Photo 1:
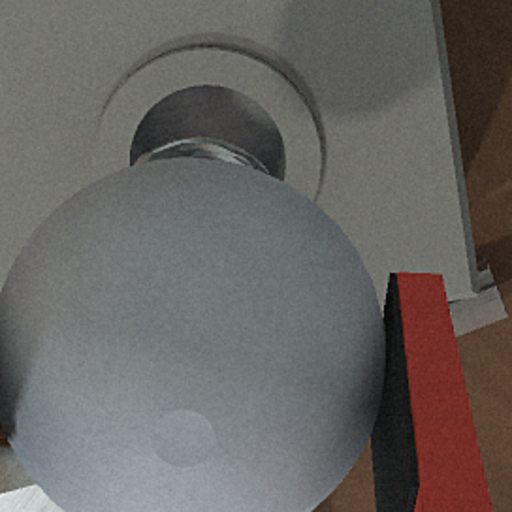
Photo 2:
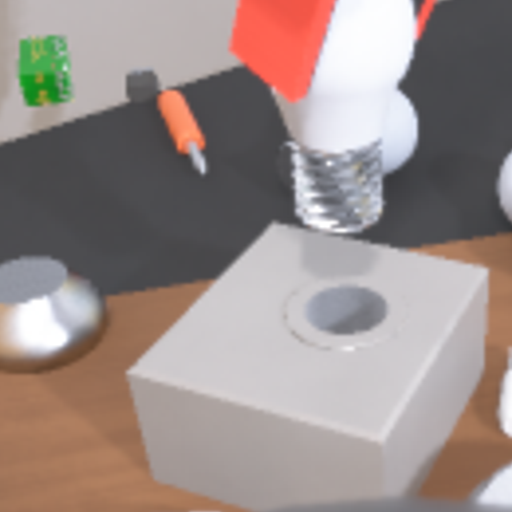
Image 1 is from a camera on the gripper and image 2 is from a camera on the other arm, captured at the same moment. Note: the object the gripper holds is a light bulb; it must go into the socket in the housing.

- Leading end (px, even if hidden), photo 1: (200, 218)
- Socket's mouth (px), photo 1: (207, 162)
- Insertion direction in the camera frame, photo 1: [-0.01, -0.33, 0.94]
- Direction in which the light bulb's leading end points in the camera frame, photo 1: [-0.02, -0.33, 0.94]
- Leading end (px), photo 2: (339, 212)
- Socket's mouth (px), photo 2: (346, 309)
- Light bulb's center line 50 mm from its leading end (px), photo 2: (332, 44)
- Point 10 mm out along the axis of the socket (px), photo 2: (344, 283)
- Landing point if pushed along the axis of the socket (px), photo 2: (345, 309)
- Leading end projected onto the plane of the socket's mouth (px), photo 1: (206, 161)
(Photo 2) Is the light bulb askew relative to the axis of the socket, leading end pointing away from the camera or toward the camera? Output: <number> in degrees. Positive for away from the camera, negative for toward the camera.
0
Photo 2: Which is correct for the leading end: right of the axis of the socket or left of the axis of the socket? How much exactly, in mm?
Left, 0.3 mm
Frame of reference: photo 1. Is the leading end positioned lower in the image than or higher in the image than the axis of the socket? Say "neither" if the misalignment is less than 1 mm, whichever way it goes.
neither
